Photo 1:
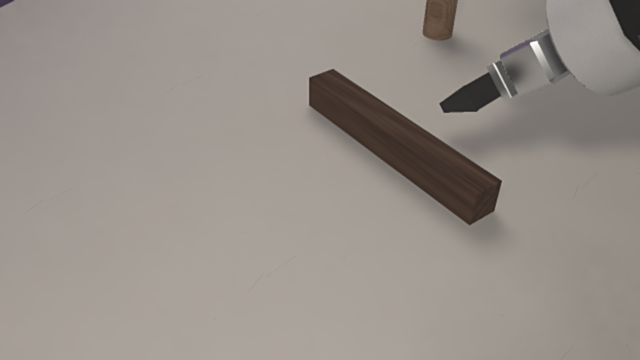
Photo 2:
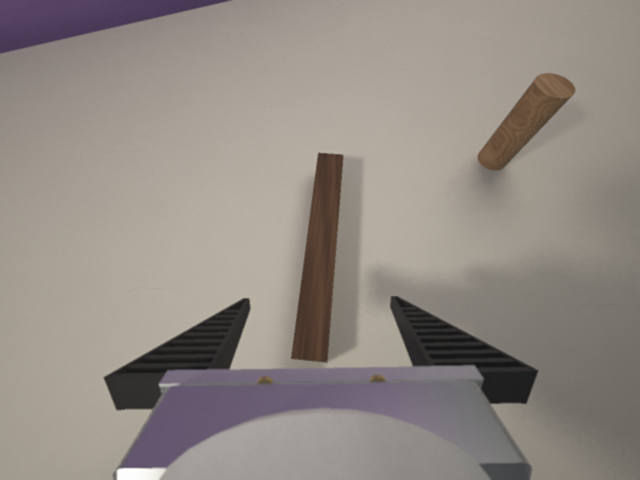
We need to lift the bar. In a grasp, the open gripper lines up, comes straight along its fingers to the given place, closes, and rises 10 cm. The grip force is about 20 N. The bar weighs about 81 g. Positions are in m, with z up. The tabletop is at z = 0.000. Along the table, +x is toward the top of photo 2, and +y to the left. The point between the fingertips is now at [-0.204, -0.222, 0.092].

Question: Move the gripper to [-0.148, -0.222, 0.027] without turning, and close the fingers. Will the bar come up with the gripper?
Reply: Yes

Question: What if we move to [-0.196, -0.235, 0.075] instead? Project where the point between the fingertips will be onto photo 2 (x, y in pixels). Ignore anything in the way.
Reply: [343, 293]

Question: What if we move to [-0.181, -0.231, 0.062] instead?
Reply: [334, 276]

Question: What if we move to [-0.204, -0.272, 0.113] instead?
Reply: [433, 292]

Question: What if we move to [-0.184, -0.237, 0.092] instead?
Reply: [348, 264]

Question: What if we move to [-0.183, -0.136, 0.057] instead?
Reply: [194, 280]

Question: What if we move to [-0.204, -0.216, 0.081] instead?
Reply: [310, 306]

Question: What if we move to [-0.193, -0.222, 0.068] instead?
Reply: [320, 291]

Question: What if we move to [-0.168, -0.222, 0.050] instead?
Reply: [320, 263]
